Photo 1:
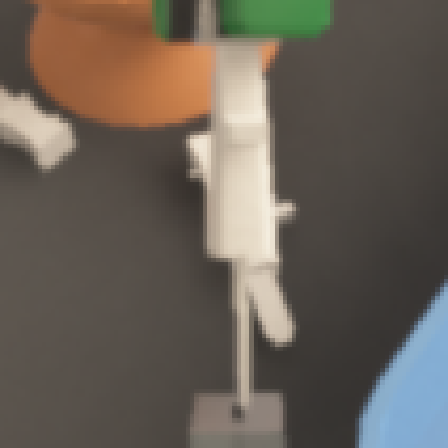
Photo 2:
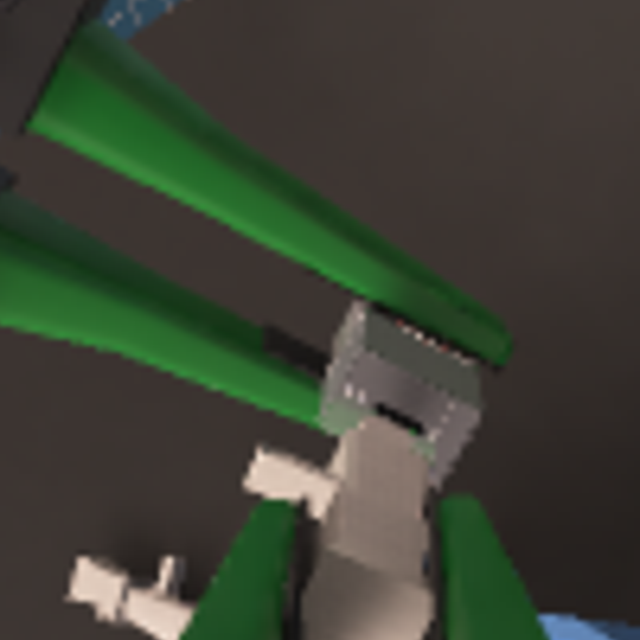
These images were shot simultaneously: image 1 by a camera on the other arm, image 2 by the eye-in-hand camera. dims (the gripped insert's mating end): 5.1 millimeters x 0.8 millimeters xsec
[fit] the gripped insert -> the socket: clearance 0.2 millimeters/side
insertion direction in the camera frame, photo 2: [0.02, -0.26, 0.96]
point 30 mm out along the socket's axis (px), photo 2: (397, 530)
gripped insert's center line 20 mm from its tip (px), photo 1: (239, 199)

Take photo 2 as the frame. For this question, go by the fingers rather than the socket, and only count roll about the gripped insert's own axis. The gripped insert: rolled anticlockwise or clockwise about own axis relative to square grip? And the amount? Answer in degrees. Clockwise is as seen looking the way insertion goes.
Can't tell exactly from this view: somewhere between 48° clockwise and 20° clockwise. I'd look again from closer, or from another side.

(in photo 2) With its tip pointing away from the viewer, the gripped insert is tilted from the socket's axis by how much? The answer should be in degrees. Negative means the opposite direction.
1

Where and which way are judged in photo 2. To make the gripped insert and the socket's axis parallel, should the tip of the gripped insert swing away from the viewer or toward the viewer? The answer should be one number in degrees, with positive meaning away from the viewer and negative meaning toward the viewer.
-1
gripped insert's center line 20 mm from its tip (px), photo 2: (378, 489)
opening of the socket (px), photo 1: (238, 412)

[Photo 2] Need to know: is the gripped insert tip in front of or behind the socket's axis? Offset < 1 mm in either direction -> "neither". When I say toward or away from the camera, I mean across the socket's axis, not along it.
neither
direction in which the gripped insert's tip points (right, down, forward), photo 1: [0.02, 0.93, 0.36]
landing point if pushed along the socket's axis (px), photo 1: (244, 415)
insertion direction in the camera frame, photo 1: [0.02, 0.94, 0.34]
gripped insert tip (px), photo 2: (387, 423)
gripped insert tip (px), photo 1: (244, 406)

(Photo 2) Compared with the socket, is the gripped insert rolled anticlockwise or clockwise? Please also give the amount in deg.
Can't tell exactly from this view: somewhere between 2° anticlockwise and 30° anticlockwise. A closer look or another angle would help.
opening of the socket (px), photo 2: (400, 419)

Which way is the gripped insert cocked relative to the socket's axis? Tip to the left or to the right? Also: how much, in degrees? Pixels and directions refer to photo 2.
1° right
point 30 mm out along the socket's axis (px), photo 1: (231, 101)
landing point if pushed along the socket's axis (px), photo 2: (388, 420)

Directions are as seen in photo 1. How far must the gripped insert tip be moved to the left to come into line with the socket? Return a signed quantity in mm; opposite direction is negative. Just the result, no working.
1
